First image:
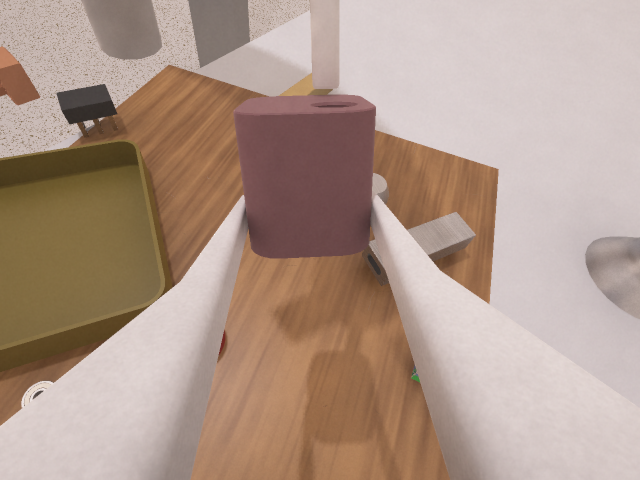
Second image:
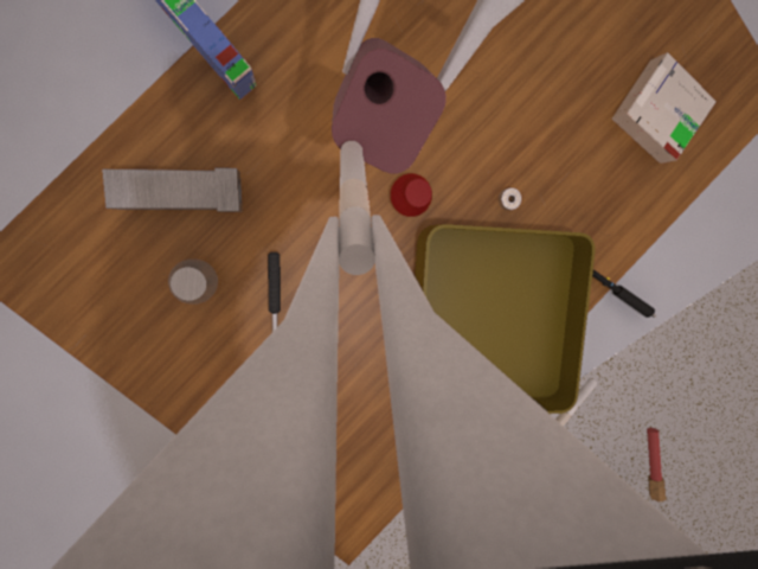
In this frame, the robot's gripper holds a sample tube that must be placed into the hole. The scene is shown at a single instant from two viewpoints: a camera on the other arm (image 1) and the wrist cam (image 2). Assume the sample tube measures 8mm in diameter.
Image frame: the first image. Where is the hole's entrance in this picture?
(333,104)
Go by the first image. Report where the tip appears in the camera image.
(325,88)
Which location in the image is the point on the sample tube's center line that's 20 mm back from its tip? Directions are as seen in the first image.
(324,8)
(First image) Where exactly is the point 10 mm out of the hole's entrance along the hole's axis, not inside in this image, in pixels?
(333,58)
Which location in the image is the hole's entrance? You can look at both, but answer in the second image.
(379,88)
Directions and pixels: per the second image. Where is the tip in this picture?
(351,151)
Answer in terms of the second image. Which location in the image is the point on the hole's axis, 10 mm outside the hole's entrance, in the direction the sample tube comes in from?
(381,95)
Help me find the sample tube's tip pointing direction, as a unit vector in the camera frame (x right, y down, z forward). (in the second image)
[-0.07, -0.58, 0.81]
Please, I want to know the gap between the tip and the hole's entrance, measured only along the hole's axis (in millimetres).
2.0 mm
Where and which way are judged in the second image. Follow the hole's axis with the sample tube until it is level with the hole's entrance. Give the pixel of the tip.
(351,149)
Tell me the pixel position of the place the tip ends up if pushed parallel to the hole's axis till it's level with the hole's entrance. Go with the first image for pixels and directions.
(326,95)
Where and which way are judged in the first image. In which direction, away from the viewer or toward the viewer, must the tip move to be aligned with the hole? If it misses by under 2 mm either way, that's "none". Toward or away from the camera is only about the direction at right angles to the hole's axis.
Toward
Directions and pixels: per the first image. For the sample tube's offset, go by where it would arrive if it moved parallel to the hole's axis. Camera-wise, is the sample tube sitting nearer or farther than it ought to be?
farther
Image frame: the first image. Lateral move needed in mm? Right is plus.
2.1 mm
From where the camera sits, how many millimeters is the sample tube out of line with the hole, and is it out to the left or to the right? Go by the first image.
2.1 mm, to the left
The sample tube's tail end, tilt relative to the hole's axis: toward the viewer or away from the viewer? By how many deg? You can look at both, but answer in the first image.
0 degrees
